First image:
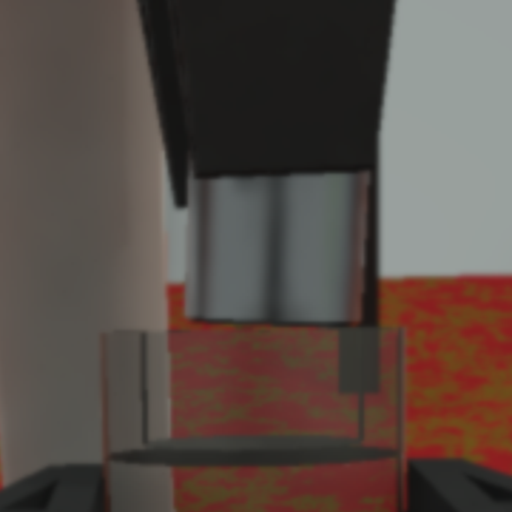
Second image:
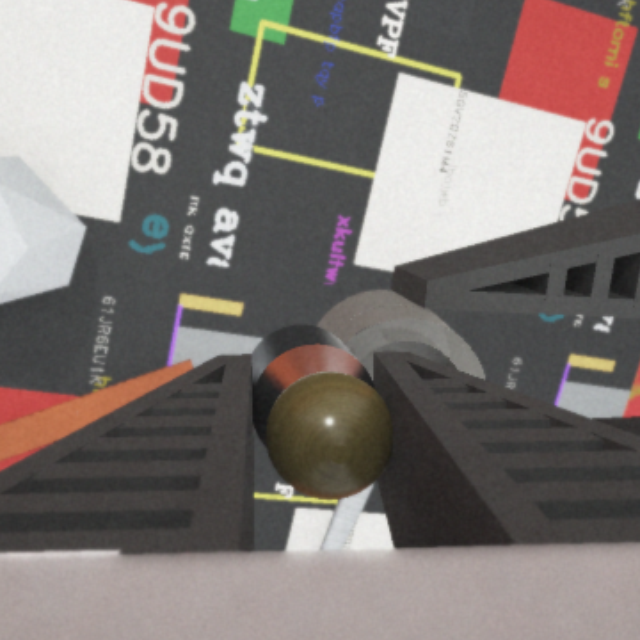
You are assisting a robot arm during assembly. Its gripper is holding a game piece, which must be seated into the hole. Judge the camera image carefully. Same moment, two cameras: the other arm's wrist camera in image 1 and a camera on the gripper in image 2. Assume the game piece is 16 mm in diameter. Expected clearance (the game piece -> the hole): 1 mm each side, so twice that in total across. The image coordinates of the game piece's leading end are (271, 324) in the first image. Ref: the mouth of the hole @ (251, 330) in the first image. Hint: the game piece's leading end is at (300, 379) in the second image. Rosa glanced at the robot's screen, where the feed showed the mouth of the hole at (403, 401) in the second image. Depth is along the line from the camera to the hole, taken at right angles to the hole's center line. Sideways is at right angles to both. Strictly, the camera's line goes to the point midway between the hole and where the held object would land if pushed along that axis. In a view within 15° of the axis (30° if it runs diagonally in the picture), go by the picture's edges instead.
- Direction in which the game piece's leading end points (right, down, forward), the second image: [-0.10, -0.25, 0.96]
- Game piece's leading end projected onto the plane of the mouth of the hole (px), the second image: (299, 378)
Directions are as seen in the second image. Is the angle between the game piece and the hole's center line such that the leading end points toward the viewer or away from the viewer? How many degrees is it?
1.2° away
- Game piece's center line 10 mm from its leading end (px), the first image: (276, 211)
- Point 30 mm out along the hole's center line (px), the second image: (451, 476)
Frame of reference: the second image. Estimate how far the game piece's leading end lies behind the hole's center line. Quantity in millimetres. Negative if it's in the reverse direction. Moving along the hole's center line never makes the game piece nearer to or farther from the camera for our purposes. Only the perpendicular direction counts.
-9.8
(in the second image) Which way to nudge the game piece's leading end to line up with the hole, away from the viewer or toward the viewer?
Away
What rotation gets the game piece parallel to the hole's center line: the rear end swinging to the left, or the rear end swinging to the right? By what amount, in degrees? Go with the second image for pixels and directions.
3.3° left
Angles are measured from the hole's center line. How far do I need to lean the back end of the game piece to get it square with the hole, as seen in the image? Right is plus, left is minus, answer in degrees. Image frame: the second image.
-3.3°
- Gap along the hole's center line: 0.6 mm
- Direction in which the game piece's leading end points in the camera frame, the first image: [-0.03, 0.98, 0.19]
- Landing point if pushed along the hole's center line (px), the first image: (271, 330)
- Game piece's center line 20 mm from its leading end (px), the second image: (319, 415)
